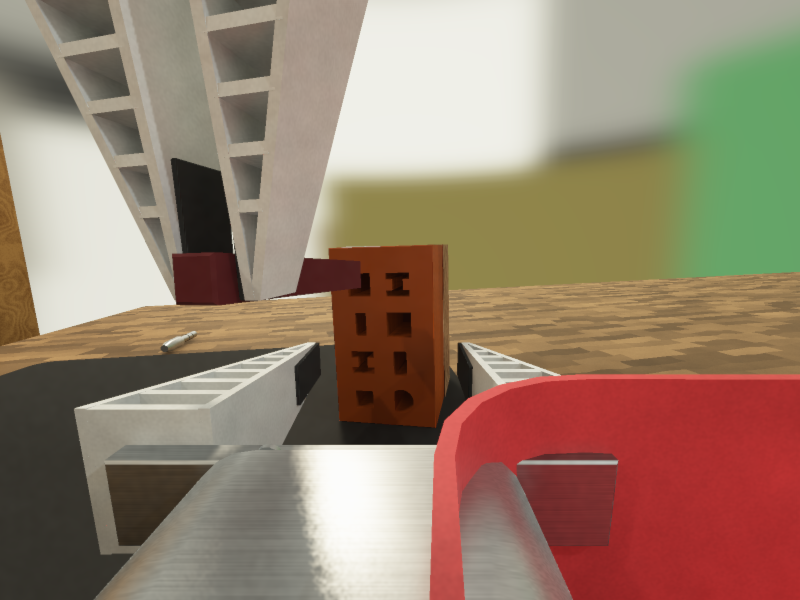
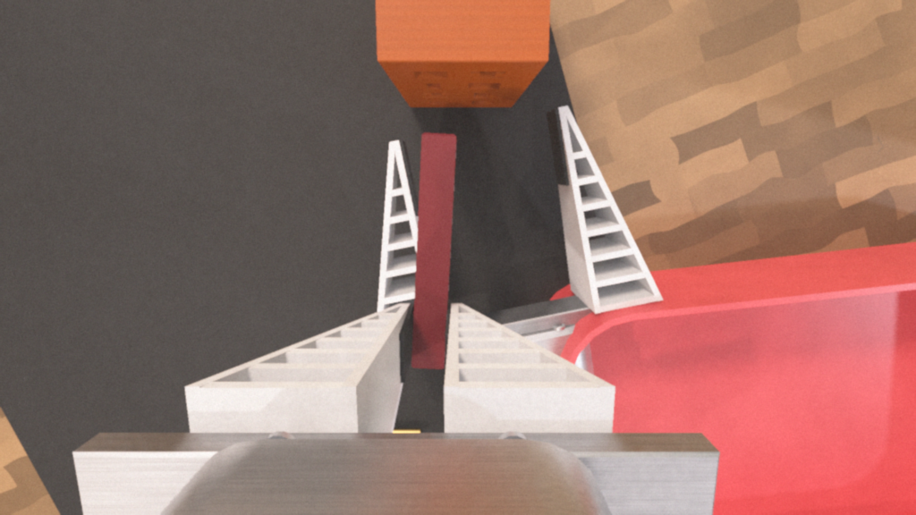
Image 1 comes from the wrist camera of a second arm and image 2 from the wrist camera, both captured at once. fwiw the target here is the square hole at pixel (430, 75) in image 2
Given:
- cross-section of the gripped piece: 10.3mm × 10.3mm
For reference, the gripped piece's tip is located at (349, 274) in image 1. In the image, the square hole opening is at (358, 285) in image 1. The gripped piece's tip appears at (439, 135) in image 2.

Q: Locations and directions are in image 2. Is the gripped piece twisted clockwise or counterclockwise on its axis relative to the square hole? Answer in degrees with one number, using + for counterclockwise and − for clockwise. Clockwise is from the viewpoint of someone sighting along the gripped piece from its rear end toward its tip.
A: 0.0
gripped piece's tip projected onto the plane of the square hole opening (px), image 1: (364, 271)
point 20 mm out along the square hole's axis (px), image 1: (341, 290)
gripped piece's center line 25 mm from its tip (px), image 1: (317, 275)
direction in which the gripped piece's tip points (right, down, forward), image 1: [0.25, -0.10, 0.96]
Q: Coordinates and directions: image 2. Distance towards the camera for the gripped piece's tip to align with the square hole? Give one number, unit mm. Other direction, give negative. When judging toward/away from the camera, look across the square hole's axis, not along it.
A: -6.2
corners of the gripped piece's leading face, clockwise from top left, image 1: (338, 263), (359, 263), (359, 285), (339, 286)
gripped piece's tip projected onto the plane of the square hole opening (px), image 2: (439, 70)
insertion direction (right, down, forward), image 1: [0.20, -0.16, 0.97]
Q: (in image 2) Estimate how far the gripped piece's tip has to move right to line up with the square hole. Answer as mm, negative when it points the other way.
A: -2.7
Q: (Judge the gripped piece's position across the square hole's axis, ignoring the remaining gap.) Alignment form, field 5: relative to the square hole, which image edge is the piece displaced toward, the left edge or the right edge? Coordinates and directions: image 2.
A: Right edge
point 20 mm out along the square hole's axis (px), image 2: (431, 140)
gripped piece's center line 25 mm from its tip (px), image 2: (435, 216)
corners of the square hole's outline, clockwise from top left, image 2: (412, 71), (447, 71), (447, 78), (415, 78)
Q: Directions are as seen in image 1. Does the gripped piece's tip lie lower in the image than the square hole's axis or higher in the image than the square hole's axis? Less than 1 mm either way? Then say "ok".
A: higher
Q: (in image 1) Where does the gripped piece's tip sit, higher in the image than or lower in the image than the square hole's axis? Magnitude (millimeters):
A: 5.2 mm higher
